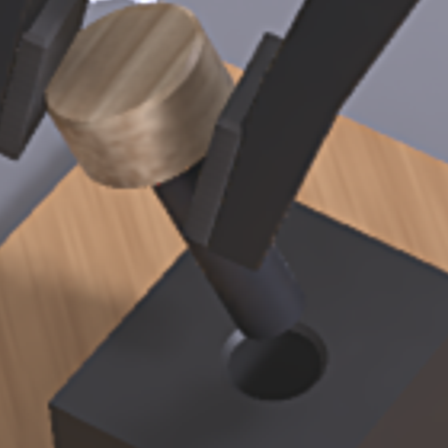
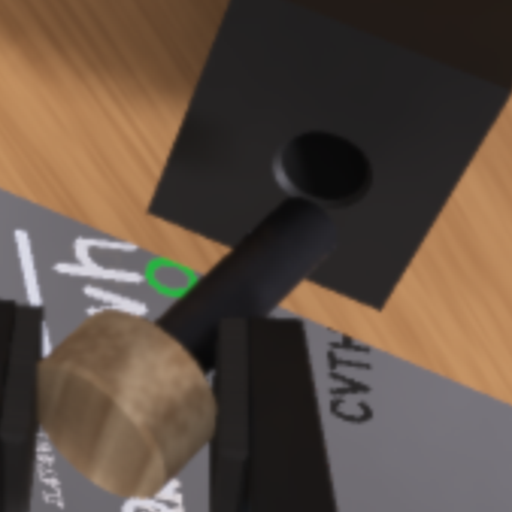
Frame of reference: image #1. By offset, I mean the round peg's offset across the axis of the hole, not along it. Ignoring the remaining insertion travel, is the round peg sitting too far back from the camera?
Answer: No.
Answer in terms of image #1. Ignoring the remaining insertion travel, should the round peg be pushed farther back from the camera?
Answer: Yes.
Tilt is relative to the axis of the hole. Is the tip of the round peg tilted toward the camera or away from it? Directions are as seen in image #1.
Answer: toward
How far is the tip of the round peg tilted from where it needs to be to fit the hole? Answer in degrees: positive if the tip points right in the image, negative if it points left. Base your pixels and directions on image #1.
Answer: +20.5°
